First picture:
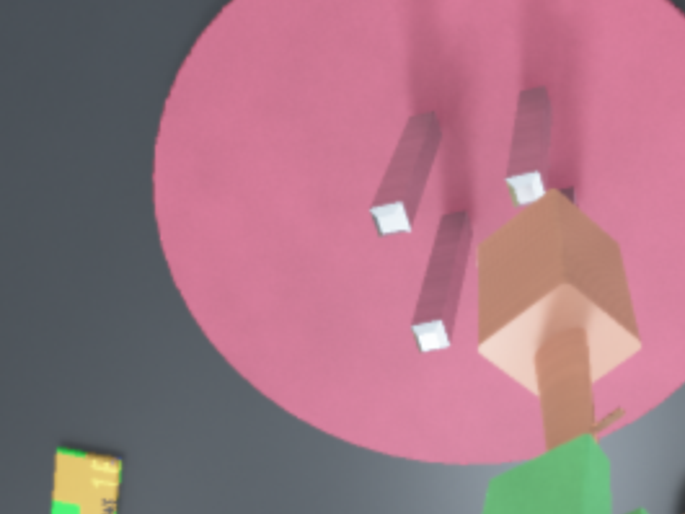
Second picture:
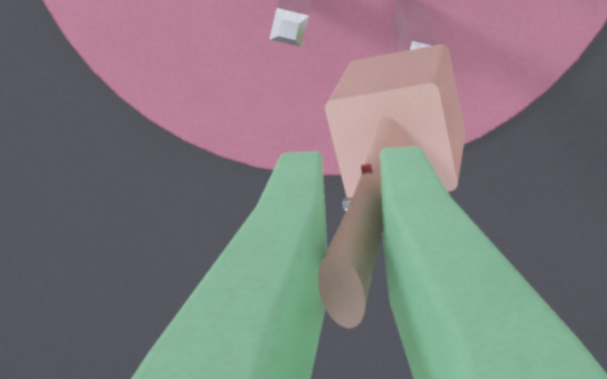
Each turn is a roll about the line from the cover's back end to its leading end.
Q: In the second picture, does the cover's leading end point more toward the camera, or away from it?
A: Away
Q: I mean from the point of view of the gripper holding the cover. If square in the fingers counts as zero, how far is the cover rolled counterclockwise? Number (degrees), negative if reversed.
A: +10.5
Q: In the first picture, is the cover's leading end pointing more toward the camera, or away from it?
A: Away
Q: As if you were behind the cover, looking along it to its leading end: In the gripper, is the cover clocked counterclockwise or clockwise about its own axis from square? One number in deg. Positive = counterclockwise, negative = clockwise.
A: +10.5
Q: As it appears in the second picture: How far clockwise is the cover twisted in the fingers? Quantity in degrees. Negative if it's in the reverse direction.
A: -10.5
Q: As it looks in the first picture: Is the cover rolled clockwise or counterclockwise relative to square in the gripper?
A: Counterclockwise
